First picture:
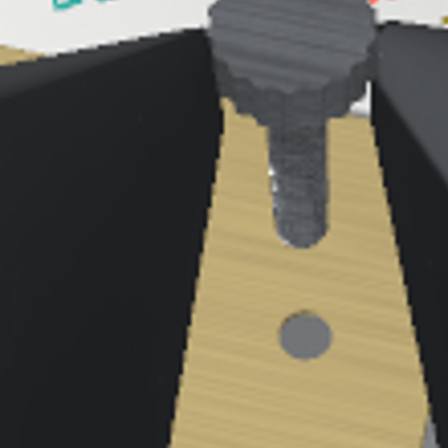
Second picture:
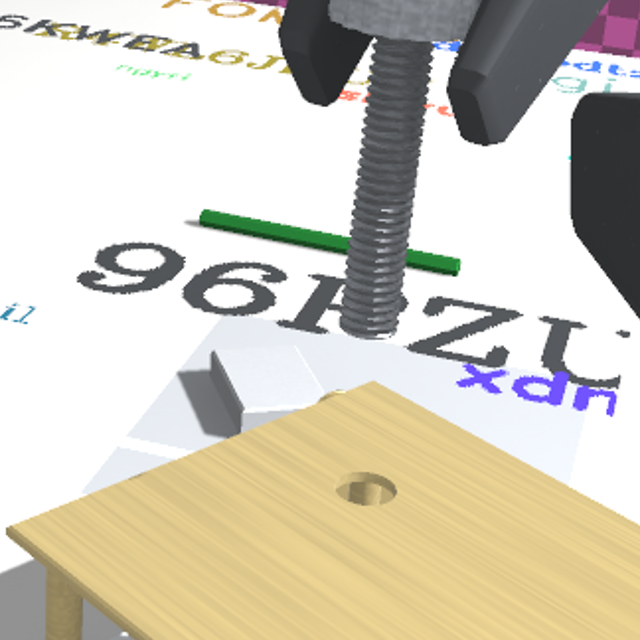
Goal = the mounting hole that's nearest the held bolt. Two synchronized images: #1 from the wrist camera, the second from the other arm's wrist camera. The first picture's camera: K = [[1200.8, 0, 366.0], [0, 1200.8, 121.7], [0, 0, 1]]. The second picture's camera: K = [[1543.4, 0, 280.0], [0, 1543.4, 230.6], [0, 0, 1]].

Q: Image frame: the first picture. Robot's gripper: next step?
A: Swing the held bolt's top 3° away from the viewer, pivoting on its tip. Move the held bolt 4.4 mm toward the viewer. Then guide it straight in.
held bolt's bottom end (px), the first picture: x=301, y=225
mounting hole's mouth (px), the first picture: x=305, y=334
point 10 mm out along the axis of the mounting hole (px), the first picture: x=304, y=305
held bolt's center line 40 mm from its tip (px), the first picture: x=294, y=65
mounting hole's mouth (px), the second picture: x=365, y=488
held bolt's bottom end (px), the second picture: x=367, y=328
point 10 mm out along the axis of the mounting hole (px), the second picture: x=372, y=426
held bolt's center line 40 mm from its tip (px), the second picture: x=405, y=29
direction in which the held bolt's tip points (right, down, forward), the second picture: [-0.10, 0.94, 0.34]
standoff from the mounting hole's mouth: 26.6 mm
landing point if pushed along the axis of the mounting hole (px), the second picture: x=350, y=502
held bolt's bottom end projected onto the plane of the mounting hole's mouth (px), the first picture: x=305, y=310

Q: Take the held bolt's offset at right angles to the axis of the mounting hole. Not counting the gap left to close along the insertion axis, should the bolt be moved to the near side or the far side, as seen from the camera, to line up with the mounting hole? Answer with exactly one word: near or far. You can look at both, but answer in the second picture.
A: far

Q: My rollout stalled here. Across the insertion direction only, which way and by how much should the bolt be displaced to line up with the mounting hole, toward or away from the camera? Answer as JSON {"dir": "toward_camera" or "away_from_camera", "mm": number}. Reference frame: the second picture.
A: {"dir": "away_from_camera", "mm": 3.9}
